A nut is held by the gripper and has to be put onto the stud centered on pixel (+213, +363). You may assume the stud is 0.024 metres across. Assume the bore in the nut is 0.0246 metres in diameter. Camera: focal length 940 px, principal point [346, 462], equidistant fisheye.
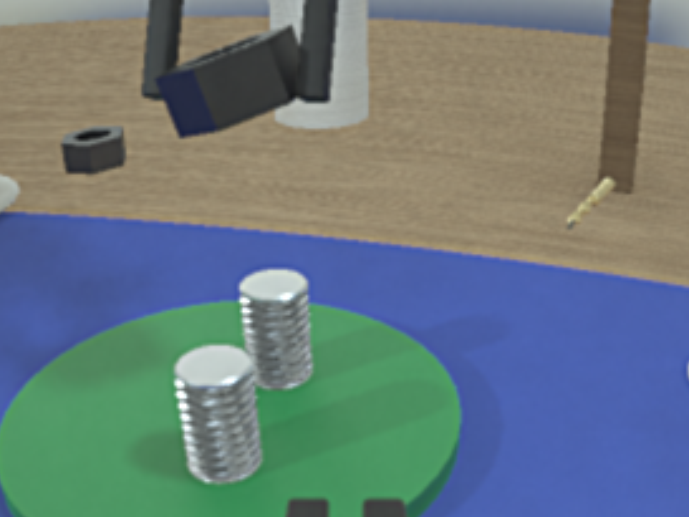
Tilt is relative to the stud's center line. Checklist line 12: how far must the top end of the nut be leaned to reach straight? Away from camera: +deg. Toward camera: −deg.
-8°
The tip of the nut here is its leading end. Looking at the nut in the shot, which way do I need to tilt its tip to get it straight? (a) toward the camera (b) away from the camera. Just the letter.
b
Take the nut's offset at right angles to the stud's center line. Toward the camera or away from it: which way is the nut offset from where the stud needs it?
Away
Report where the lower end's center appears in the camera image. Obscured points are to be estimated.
[247, 111]
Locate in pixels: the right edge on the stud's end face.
[249, 359]
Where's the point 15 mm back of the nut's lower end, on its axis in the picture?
[229, 66]
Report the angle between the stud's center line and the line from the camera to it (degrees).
60
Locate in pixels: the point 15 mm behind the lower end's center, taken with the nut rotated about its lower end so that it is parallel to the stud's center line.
[244, 64]
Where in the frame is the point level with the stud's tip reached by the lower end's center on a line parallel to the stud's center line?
[260, 295]
